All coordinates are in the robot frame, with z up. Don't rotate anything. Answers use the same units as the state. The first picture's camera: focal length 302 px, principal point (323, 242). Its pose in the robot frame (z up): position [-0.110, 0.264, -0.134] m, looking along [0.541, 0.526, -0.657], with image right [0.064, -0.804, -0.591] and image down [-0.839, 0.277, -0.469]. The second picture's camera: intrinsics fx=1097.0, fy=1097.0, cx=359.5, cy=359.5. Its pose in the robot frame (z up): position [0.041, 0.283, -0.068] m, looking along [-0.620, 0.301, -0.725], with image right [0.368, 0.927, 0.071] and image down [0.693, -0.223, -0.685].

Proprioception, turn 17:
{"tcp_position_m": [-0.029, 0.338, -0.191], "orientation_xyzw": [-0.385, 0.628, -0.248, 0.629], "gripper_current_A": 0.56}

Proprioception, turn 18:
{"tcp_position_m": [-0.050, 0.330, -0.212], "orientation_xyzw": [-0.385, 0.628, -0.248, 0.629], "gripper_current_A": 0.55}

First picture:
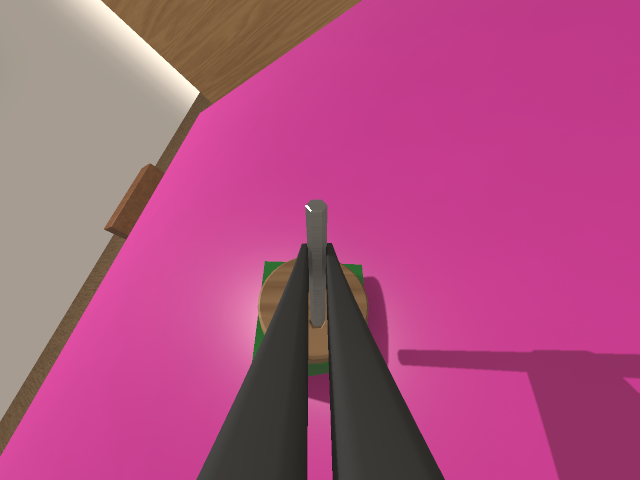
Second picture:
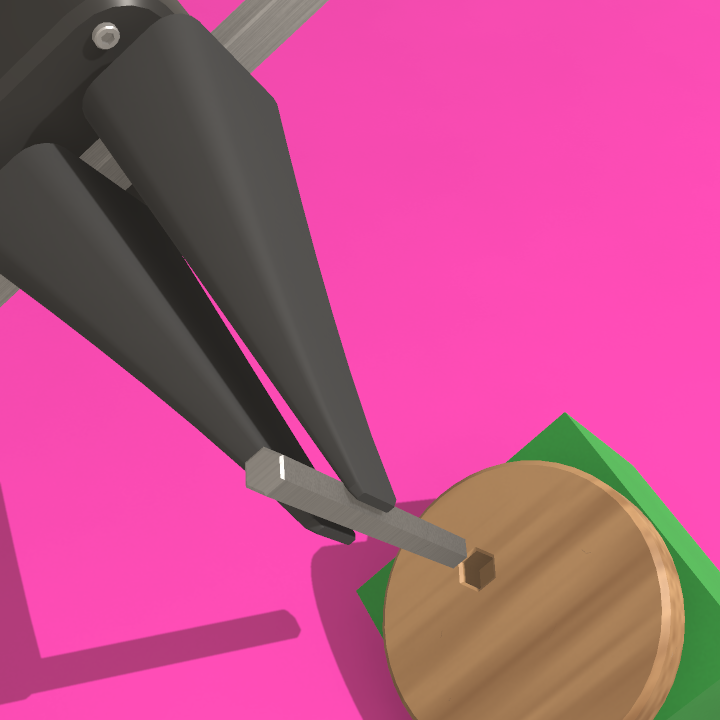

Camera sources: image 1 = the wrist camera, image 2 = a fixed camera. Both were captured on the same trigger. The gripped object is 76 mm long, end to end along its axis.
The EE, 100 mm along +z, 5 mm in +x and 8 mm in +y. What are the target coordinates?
[-0.045, 0.338, -0.112]
